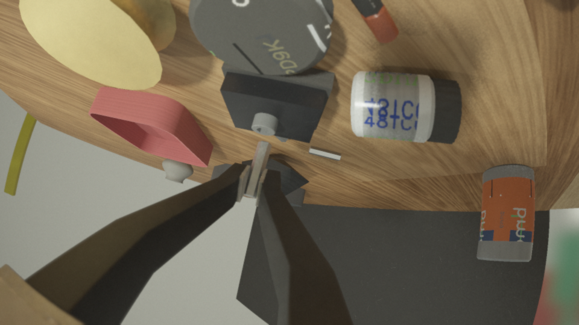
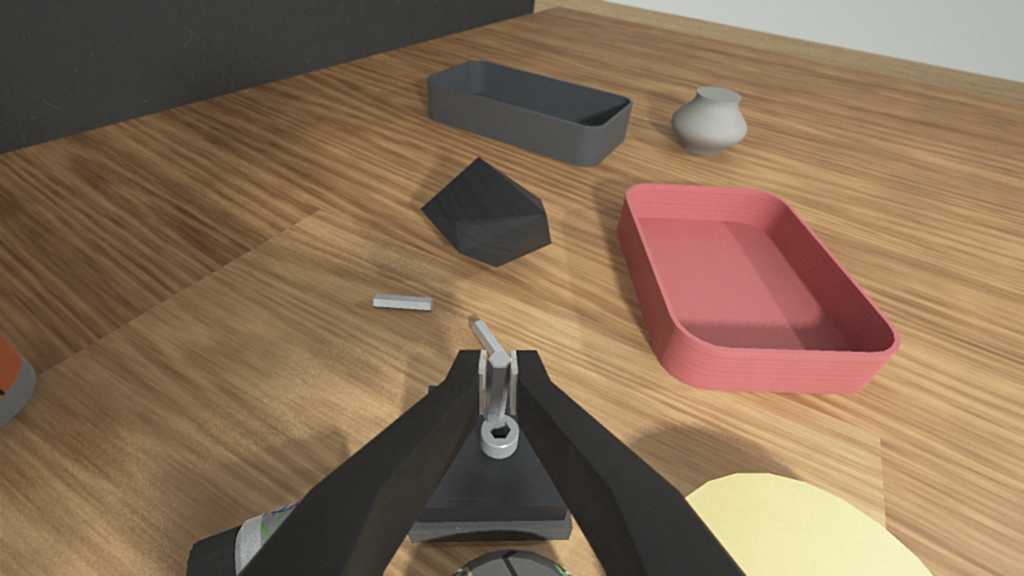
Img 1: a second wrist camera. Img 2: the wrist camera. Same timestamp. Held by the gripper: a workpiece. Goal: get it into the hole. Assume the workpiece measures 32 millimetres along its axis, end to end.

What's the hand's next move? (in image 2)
Swing the workpiece's rear end 2 deg left, pivoting on its leading end. Shift the workpiece 0.003 m right and 0.002 m towards the camera. Then guide it straight in.
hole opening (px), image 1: (263, 130)
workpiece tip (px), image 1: (265, 143)
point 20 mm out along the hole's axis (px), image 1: (254, 164)
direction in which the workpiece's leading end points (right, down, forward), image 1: [0.25, -0.94, 0.25]
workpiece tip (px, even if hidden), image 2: (493, 415)
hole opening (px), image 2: (499, 429)
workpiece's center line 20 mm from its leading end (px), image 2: (497, 380)
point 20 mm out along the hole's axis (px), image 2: (502, 396)
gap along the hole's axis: 0.006 m
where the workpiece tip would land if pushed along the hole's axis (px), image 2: (492, 425)
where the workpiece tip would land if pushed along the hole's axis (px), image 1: (267, 133)
